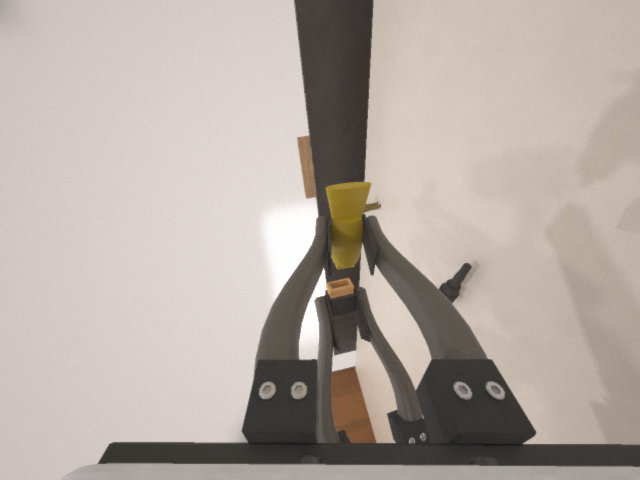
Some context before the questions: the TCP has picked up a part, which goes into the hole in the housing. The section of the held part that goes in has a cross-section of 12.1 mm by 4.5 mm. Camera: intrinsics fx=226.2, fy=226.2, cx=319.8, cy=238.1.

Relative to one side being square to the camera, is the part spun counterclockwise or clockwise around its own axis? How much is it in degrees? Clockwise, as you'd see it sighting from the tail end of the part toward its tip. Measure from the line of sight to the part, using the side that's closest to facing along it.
Counterclockwise, 21°
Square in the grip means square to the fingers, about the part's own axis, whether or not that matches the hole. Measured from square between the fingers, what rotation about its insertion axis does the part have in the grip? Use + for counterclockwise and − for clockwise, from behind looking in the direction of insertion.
14°
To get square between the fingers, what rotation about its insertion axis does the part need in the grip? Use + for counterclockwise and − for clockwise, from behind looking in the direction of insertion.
-14°
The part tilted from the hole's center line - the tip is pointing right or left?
Left
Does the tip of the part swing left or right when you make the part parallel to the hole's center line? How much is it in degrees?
Right, 2°
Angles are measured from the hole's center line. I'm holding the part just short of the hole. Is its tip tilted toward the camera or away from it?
Away from the camera.
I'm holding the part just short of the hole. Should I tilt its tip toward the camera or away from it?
Toward the camera.
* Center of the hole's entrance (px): [339, 284]
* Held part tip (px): [344, 266]
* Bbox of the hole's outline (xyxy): [329, 279, 350, 288]
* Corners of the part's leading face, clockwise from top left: [335, 265], [351, 262], [353, 266], [337, 269]
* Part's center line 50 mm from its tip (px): [348, 198]
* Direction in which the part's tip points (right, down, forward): [0.02, 0.82, 0.57]
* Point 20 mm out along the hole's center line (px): [339, 260]
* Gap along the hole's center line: 15.4 mm
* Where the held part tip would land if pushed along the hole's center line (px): [344, 284]
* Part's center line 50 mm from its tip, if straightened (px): [344, 195]
